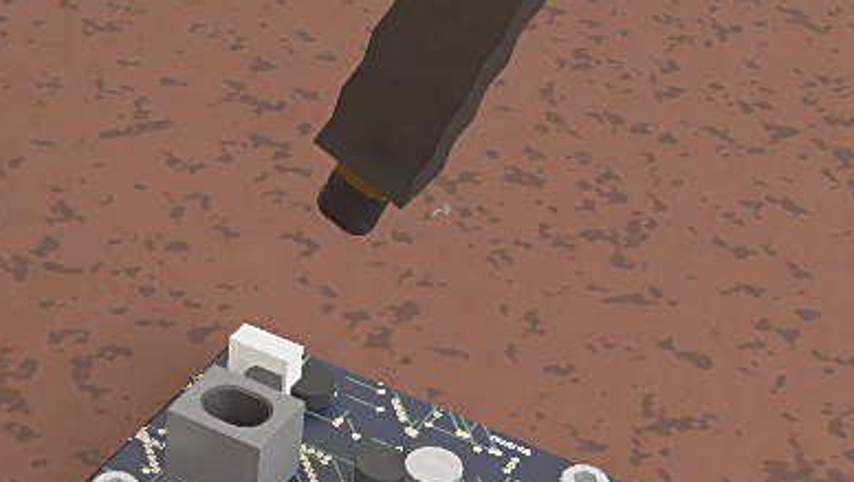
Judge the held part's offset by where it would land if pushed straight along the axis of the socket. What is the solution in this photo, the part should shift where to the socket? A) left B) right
A
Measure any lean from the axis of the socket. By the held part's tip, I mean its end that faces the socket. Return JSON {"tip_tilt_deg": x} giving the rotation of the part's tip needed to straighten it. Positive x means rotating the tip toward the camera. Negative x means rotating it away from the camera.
{"tip_tilt_deg": 10}
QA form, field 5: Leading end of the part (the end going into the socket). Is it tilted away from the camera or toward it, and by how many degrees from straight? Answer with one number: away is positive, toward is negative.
10°
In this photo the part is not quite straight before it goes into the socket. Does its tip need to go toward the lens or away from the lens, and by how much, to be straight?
Toward the lens, 10°
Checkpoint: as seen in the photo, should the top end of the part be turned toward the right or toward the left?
left
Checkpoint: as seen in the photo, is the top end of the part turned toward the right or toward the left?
right
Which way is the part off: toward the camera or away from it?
Toward the camera, 0.8 mm.
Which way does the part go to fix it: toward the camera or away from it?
Away from the camera, 0.8 mm.
